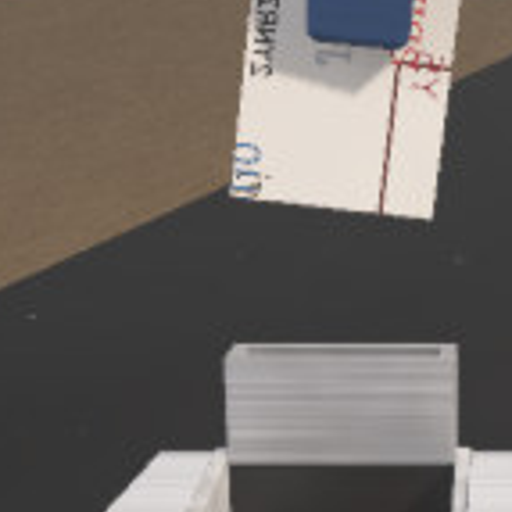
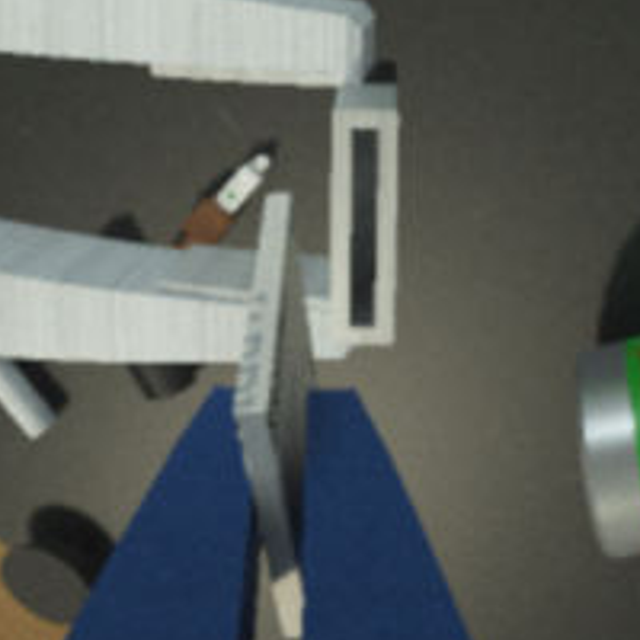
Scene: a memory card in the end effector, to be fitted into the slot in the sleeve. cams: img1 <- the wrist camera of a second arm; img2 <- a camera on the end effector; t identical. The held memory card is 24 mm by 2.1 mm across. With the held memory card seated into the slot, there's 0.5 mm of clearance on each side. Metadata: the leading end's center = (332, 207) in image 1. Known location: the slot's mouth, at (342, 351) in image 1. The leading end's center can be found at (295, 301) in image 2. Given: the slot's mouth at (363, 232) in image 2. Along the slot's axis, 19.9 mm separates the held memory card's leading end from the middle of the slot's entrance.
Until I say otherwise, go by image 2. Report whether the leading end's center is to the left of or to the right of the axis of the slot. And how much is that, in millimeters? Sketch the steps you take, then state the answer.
Leading end at (295, 301), slot at (363, 232)
Gap along the axis ≈ 19.9 mm
Pushed straight in, it lands at (312, 230)
Its miss has a component of 51.2 px to the left
Scale that way ≈ 8.85 px/mm
Offset = 51.2 / 8.85 = 5.8 mm
Answer: 5.8 mm left
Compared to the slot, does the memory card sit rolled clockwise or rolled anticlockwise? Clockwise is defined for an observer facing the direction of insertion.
anticlockwise
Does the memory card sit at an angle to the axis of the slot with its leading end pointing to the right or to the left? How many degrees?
4° left
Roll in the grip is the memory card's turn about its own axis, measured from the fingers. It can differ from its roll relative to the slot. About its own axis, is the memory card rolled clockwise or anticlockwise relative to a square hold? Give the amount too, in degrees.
7° anticlockwise
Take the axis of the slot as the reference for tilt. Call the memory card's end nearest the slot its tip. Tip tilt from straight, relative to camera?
7° toward the camera.
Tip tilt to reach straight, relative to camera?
7° away from the camera.
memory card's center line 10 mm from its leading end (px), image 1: (341, 125)
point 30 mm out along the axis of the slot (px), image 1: (336, 119)
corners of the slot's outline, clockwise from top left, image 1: (247, 348), (440, 348), (439, 355), (242, 355)
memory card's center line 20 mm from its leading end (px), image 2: (284, 432)
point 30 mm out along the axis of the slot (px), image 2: (352, 351)
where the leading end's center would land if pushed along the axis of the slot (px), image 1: (336, 366)
